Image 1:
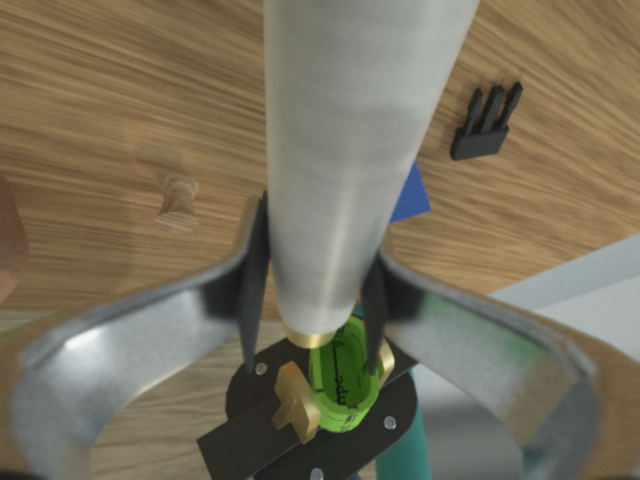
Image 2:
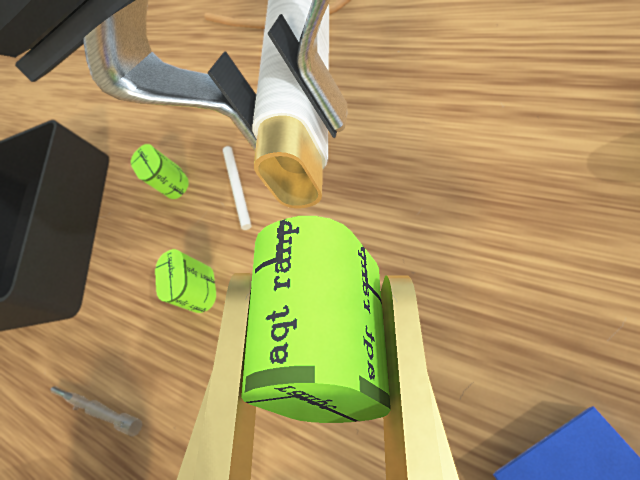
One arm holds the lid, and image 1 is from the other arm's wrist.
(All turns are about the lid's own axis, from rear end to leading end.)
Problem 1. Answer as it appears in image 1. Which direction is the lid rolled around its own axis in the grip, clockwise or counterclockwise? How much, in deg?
clockwise, 27 degrees
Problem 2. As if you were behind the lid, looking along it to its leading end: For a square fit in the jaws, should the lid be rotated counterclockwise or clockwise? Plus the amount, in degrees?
clockwise, 27 degrees
